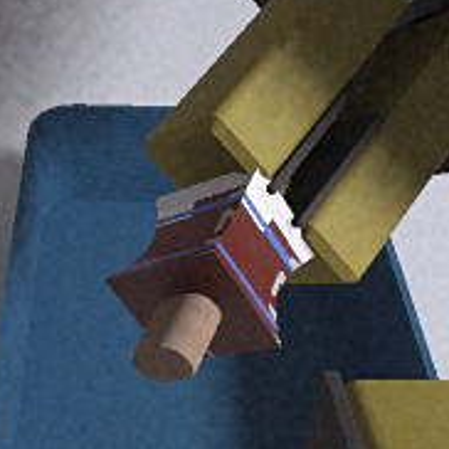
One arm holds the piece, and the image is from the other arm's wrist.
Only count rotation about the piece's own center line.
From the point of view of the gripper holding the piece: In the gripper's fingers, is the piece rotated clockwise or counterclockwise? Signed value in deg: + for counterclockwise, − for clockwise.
9
